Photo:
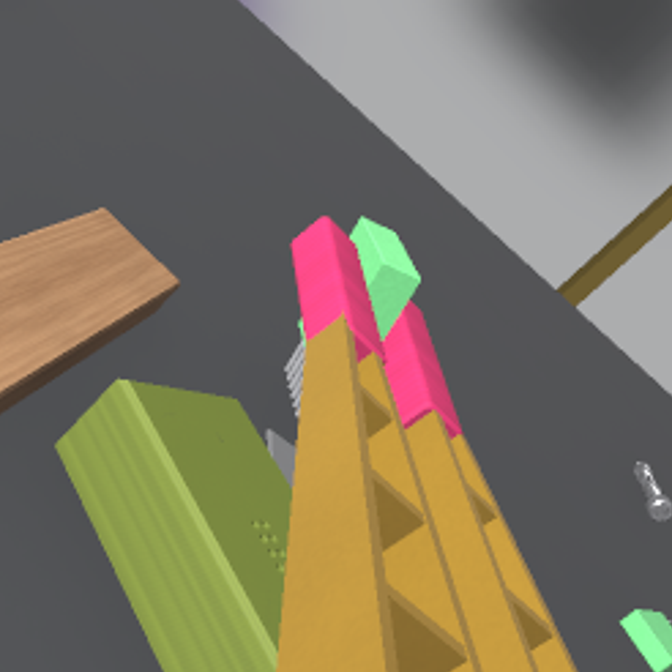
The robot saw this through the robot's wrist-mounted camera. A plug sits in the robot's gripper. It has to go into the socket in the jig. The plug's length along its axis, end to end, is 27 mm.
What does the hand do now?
Swing the plug's tail end 13 degrees toward the bottom of the picture and 4 degrees to the far side, pivoting on its tip. Turn it 34 degrees counterclockwise, as seen from its tail end. Shift the plug 16 mm toward the bottom of the picture and 9 mm to the near side. Then push it straight in.
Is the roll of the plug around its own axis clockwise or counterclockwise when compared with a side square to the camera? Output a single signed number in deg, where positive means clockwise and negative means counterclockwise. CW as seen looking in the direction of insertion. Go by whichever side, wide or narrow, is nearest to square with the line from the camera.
-23
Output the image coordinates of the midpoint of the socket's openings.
(280, 560)
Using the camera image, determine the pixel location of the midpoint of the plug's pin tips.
(299, 395)
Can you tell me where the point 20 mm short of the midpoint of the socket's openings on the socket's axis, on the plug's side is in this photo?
(376, 474)
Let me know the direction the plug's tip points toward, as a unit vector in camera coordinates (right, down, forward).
[-0.47, 0.82, 0.34]
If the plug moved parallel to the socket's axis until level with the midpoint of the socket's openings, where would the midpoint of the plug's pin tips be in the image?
(230, 462)
